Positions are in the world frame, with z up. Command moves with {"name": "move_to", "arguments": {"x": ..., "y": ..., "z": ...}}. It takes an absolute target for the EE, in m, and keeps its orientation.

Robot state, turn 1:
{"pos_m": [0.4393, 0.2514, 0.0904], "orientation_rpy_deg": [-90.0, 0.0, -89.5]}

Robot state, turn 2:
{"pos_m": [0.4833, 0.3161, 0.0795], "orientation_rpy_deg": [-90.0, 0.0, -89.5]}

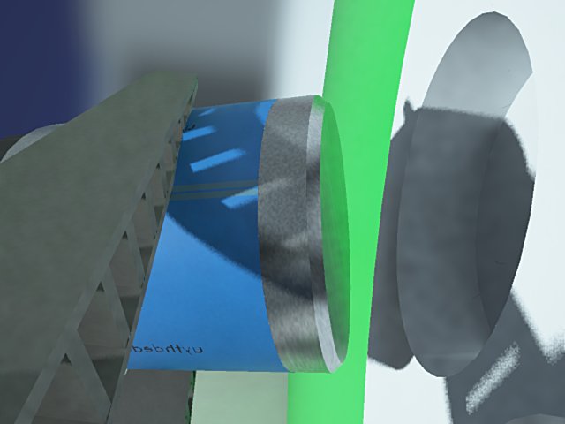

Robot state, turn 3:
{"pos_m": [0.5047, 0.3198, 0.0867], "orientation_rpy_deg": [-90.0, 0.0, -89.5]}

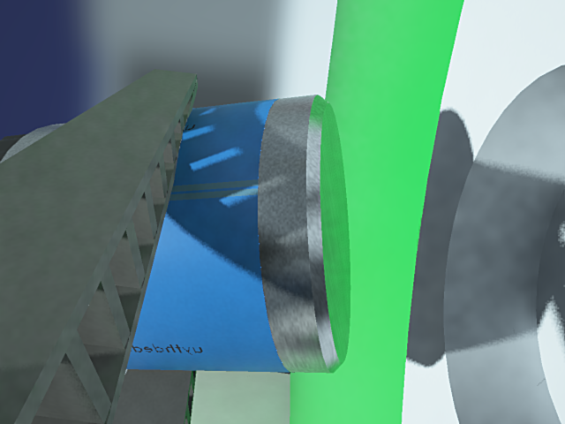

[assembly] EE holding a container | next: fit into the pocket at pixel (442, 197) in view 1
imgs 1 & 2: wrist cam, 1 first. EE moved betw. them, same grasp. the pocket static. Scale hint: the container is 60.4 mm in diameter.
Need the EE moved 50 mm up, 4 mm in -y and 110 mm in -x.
{"name": "move_to", "arguments": {"x": 0.3947, "y": 0.3158, "z": 0.1367}}

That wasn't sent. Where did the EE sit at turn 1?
[0.4393, 0.2514, 0.0904]
